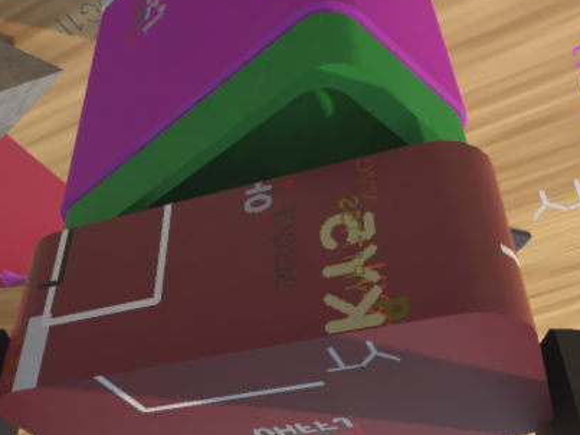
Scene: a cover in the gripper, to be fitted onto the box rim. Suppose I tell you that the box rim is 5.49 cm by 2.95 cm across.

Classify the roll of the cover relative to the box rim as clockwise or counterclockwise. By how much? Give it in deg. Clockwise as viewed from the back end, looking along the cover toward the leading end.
Clockwise, 23°
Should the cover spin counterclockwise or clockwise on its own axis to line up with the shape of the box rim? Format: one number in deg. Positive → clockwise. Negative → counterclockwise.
-23
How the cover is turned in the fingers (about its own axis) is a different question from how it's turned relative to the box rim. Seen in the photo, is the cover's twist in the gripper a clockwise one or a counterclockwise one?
It's a counterclockwise twist.
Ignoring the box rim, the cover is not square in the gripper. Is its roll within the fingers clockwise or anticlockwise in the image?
Anticlockwise
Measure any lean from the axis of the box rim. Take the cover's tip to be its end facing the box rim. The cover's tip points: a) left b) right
b
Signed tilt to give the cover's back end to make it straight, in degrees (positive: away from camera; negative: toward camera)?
-2°
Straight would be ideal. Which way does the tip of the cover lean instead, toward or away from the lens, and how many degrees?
Toward the lens, 2°
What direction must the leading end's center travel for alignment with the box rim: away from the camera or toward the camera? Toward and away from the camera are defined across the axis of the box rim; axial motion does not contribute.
Toward
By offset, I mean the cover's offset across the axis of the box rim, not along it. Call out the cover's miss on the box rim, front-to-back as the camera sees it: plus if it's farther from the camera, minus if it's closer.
+3.5 mm
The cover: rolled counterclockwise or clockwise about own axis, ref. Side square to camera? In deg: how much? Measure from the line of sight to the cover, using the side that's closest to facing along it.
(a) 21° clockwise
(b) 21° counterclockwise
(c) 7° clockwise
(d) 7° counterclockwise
b
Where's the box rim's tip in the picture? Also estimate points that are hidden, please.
(252, 228)
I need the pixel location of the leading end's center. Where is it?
(276, 263)
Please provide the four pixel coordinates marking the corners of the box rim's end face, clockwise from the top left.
(43, 270), (337, 48), (490, 179), (200, 338)
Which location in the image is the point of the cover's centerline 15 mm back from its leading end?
(276, 369)
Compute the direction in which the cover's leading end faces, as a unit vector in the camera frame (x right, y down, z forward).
[0.00, -0.77, 0.63]
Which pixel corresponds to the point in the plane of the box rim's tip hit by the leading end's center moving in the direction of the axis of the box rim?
(275, 242)
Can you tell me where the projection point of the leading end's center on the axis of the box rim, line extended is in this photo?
(253, 249)
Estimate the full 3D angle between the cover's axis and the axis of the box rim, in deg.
3°
